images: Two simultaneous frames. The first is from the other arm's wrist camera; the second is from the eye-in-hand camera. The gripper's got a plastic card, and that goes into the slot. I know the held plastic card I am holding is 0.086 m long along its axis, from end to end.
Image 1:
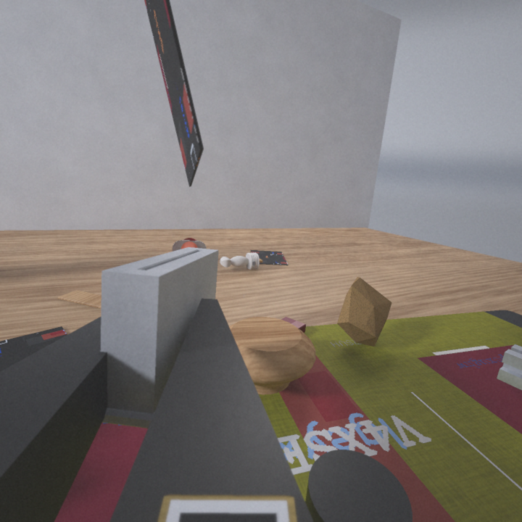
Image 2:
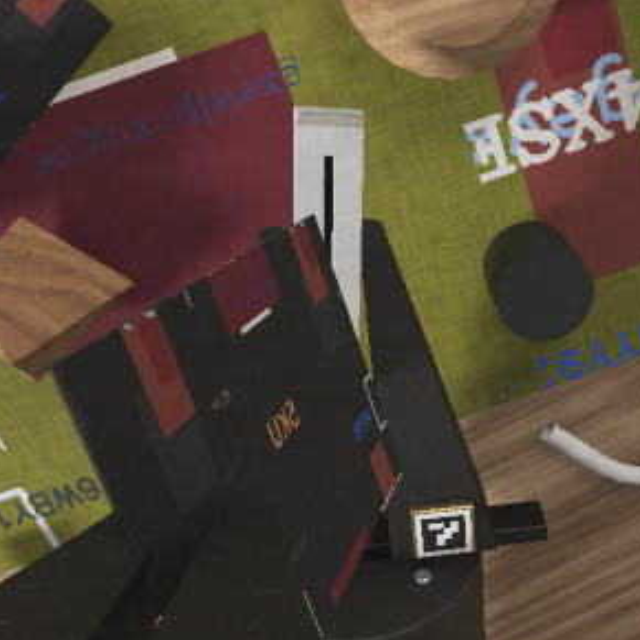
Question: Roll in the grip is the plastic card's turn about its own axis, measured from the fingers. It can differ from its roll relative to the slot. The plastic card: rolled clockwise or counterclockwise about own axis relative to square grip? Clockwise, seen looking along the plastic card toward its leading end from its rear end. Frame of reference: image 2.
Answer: Counterclockwise

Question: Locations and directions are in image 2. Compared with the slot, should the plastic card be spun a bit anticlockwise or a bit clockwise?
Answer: clockwise

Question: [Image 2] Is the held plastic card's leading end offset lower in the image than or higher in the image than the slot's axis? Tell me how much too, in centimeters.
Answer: Lower, 0.6 cm

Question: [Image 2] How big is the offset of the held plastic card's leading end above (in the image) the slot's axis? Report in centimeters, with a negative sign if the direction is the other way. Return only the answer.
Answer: -0.6

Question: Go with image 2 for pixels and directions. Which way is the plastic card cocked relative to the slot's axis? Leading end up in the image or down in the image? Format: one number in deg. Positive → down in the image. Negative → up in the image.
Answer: -0.5

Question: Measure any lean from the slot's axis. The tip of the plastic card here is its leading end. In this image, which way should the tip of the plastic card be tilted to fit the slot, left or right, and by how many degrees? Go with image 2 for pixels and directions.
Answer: Left, 16.9 degrees
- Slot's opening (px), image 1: [178, 257]
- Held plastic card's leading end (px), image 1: [194, 173]
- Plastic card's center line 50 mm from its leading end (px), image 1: [153, 1]
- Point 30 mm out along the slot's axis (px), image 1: [182, 168]
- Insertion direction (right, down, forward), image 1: [-0.09, 0.99, 0.14]
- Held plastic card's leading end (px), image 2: [358, 347]
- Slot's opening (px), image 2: [327, 283]
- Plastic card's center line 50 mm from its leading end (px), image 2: [269, 455]
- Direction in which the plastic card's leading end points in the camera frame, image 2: [0.16, -0.33, 0.93]
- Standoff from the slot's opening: 2.8 cm
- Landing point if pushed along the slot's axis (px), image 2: [354, 309]
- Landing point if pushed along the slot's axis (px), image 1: [189, 260]

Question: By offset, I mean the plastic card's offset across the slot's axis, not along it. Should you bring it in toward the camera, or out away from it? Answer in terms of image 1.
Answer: Out away from it

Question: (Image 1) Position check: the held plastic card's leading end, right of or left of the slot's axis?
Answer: Right

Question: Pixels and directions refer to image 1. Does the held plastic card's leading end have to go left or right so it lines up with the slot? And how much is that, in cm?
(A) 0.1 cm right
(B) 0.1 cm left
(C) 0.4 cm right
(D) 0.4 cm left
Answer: D

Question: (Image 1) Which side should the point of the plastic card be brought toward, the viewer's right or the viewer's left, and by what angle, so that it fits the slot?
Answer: The viewer's left, 16.5°
